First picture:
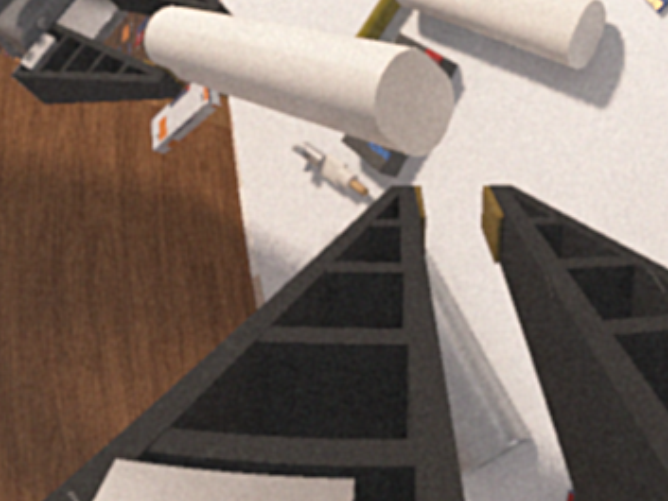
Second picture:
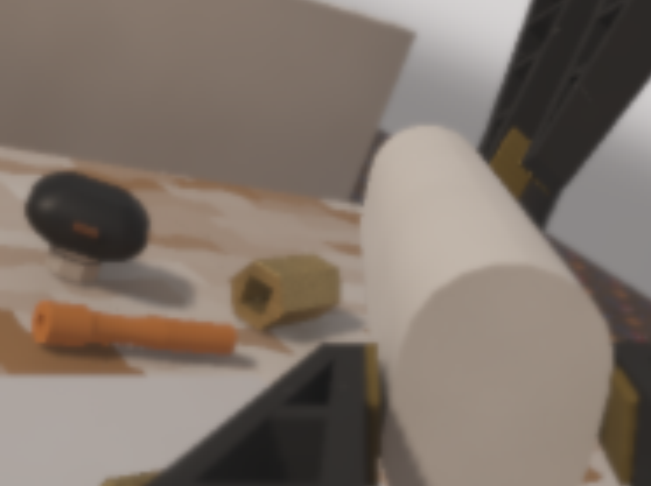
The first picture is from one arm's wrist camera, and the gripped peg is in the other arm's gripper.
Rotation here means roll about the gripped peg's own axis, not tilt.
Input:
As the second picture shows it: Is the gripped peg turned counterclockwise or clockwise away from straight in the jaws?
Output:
clockwise
